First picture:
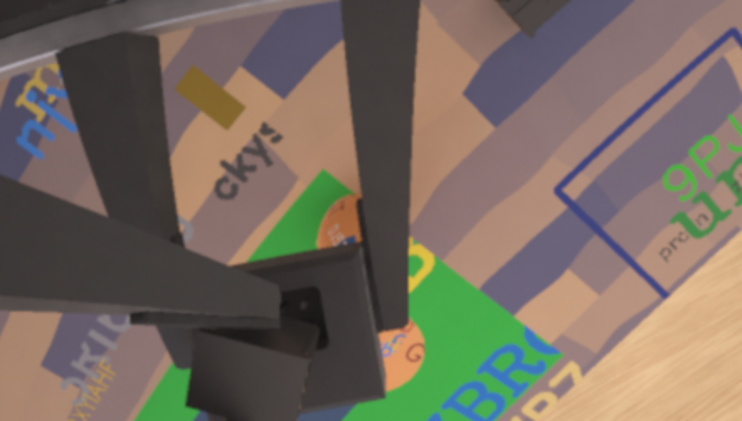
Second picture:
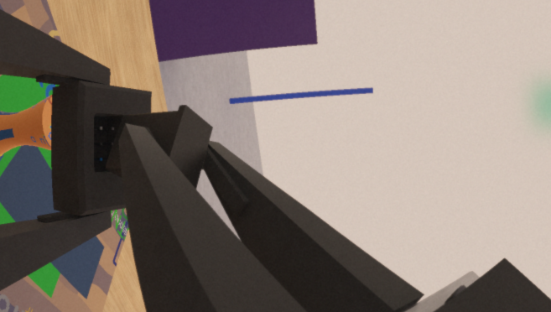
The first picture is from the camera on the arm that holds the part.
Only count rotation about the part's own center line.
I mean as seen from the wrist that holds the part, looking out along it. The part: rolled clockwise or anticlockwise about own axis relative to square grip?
Clockwise

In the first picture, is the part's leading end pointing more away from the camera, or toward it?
Away

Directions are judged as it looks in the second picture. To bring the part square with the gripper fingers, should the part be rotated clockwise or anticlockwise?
Anticlockwise

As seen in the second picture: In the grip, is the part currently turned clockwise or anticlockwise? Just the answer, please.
Clockwise

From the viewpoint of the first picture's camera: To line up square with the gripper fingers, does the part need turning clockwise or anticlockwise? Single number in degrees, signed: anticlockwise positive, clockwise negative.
15.4
